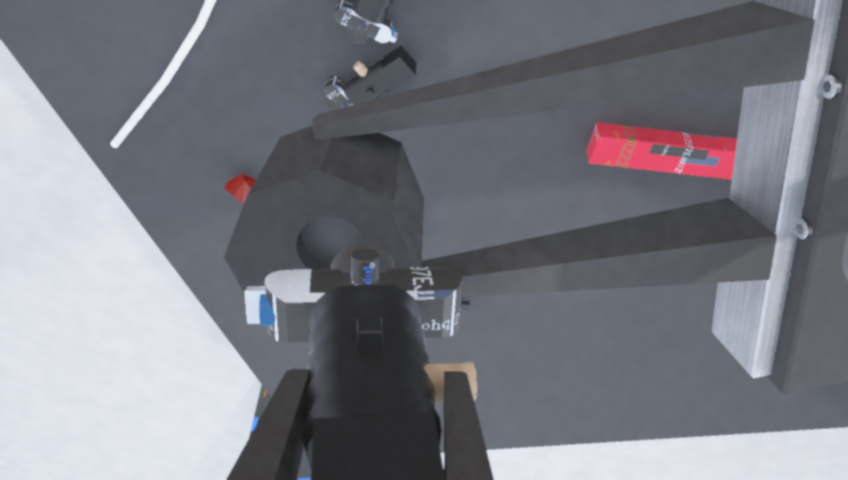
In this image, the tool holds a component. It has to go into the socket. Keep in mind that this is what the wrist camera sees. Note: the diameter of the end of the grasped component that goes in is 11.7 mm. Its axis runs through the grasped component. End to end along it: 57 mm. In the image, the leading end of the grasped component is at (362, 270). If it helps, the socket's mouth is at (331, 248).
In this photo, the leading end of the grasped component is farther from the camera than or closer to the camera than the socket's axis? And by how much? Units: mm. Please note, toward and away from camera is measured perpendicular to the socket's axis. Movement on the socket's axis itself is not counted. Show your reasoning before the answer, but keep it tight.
Tip at (362, 270), socket at (331, 248)
Gap along the axis ≈ 8.6 mm
Pushed straight in, it lands at (367, 247)
Its miss has a component of 8.1 px closer to the camera
Scale that way ≈ 4.57 px/mm
Offset = 8.1 / 4.57 = 1.8 mm
Answer: Closer, 1.8 mm
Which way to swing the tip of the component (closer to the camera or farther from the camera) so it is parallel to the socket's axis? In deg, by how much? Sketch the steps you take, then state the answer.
If it were straight, the component would be seen about 31° from end-on
It's seen about 30° from end-on
Its rear end leans 31 - 30 = 1° closer to the camera, so its tip points farther from the camera
Answer: Closer, 1°
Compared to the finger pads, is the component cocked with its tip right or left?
Left
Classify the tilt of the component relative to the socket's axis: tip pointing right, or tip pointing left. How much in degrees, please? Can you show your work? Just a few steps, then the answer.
Tip at (362, 270)
30 mm back along its center line: (369, 377)
If it were straight, that would be at (343, 380)
The difference has a component of 24.9 px right
At about 7.08 px/mm, that's 24.9 / 7.08 = 3.5 mm
Its rear end leans asin(3.5 / 30) = 7° that way, so its tip points left
Answer: Left, 7°
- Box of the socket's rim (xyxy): [296, 216, 365, 277]
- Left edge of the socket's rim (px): (296, 240)
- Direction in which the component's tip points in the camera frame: [-0.11, -0.46, 0.88]
